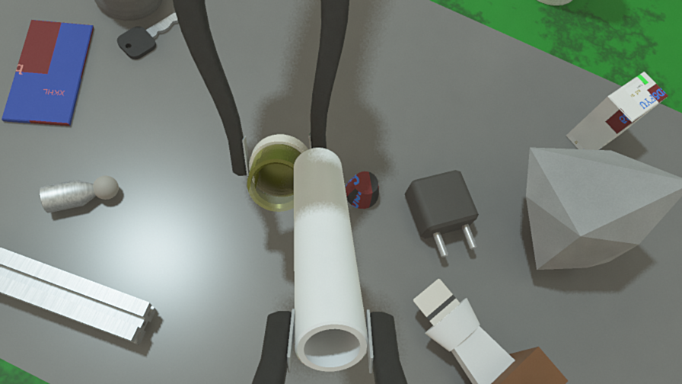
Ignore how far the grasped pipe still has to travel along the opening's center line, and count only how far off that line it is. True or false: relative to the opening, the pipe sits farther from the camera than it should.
False

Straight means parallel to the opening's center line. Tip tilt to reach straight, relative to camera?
3.4° away from the camera.

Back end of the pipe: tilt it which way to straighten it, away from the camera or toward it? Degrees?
Toward the camera, 3.4°

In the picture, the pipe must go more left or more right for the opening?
More left

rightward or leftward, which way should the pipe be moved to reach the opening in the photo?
leftward

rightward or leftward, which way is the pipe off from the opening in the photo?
rightward

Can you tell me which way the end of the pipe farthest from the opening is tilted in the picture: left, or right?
Right
